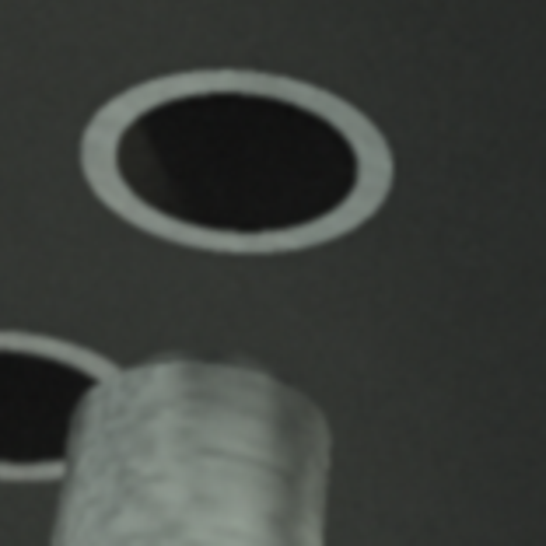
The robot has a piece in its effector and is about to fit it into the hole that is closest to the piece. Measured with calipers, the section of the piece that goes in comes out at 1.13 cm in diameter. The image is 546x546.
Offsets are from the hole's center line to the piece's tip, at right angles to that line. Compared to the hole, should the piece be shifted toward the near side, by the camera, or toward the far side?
Toward the far side, 1 mm.
